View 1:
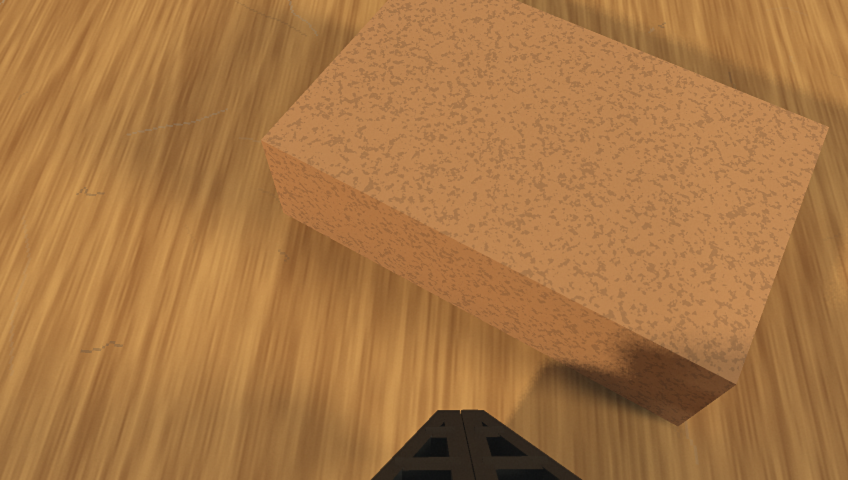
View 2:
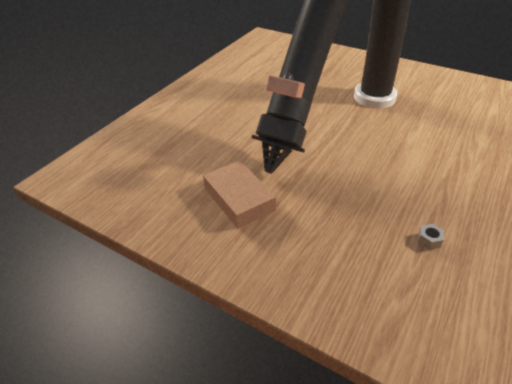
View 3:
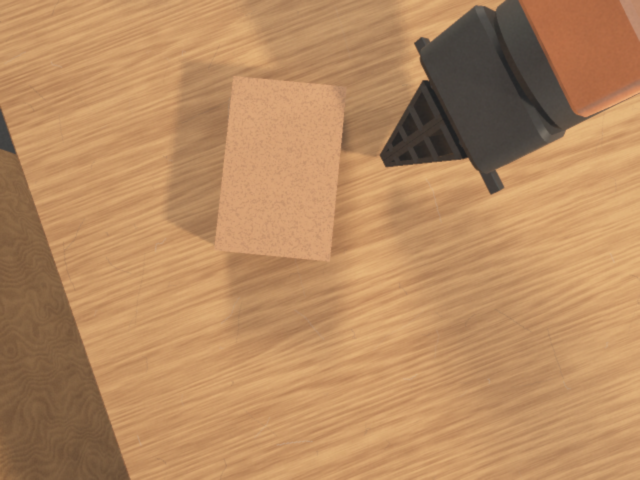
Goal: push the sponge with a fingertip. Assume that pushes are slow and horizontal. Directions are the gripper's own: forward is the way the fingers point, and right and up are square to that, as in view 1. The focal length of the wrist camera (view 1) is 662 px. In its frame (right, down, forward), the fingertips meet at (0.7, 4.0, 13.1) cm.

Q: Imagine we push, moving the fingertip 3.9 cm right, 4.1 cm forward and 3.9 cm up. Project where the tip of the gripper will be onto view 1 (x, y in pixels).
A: (610, 204)

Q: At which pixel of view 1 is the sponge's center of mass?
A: (538, 172)

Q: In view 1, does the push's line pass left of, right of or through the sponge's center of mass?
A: Right of it

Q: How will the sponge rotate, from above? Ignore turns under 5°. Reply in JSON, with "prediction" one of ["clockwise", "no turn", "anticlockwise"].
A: {"prediction": "anticlockwise"}
